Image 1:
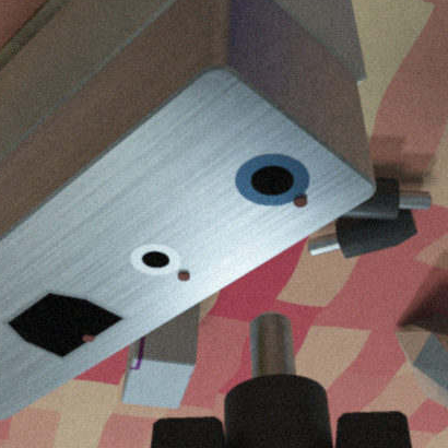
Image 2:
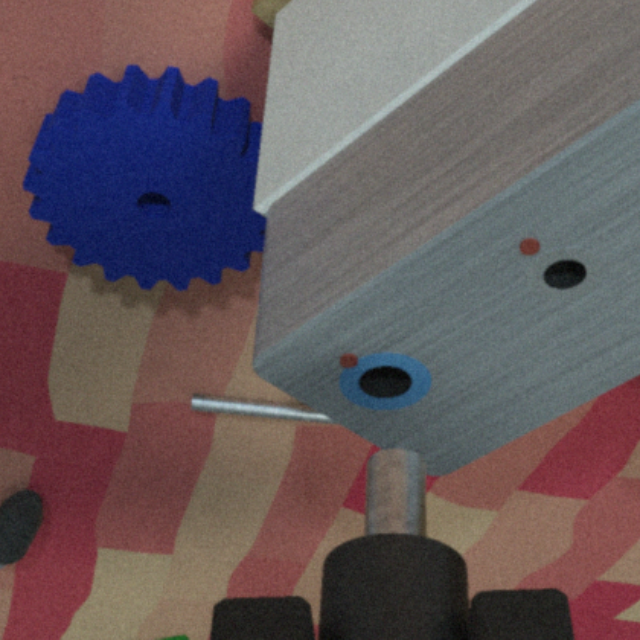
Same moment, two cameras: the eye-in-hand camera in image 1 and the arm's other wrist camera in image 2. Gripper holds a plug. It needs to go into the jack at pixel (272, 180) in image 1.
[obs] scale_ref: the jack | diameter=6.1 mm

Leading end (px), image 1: (270, 319)
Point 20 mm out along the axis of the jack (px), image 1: (275, 303)
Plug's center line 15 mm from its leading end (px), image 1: (277, 433)
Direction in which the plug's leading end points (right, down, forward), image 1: [-0.06, -0.66, 0.75]
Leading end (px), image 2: (396, 457)
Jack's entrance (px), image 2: (385, 382)
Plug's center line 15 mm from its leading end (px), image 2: (394, 616)
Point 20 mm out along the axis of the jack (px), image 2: (390, 549)
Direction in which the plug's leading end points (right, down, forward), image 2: [0.02, -0.66, 0.75]
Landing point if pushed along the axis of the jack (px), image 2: (391, 326)
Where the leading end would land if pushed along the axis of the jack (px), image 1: (268, 225)

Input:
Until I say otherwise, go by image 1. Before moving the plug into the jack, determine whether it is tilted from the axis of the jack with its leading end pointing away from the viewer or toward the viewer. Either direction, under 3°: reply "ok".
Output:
ok

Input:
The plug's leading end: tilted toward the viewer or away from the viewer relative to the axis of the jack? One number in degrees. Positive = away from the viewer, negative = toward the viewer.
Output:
0

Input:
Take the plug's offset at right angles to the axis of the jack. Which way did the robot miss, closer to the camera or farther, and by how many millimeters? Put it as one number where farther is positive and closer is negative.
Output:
+10 mm

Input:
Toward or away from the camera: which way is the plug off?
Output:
Away from the camera
